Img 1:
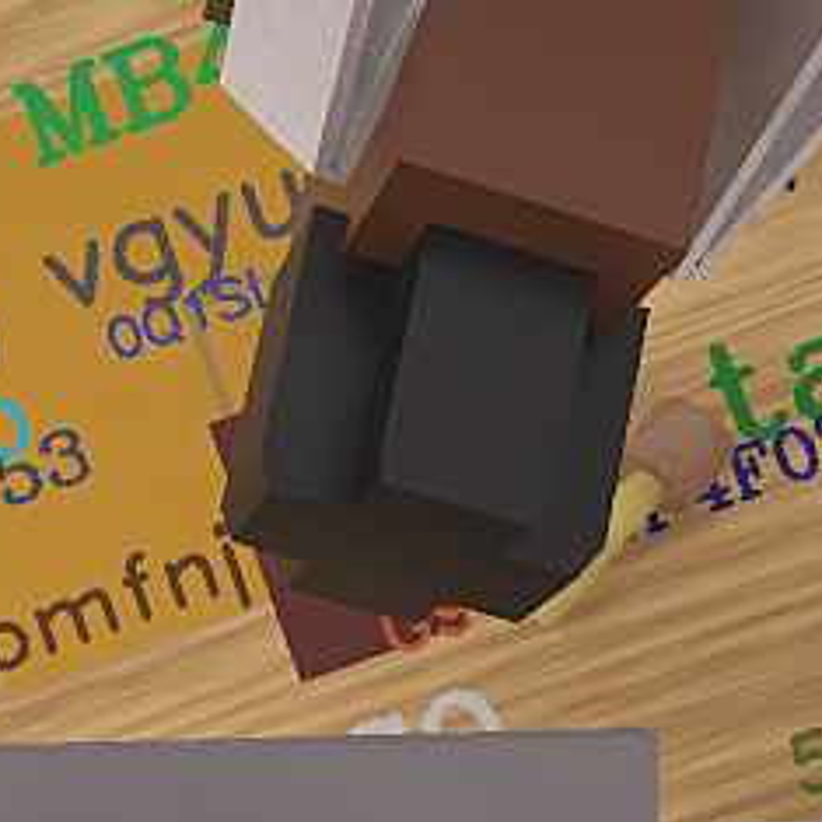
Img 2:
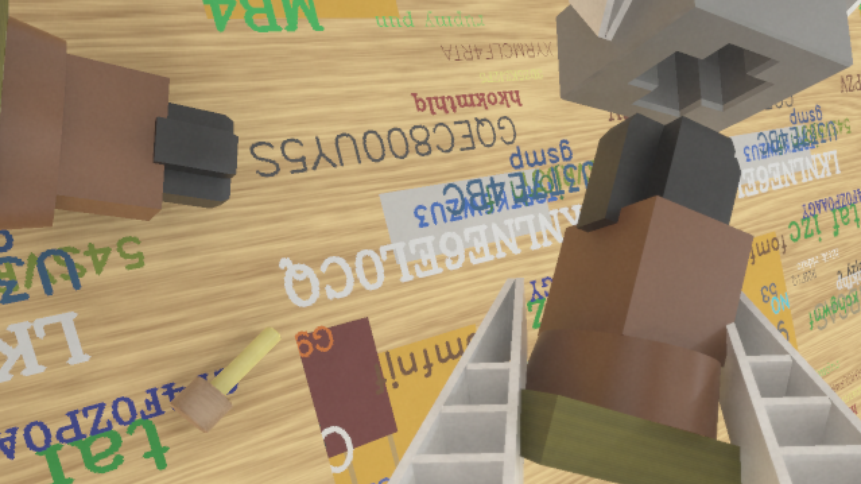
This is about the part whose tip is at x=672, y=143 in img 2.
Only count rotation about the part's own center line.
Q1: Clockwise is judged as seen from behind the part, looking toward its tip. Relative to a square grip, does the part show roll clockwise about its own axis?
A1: yes

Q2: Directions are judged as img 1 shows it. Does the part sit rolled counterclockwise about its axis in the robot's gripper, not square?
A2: yes
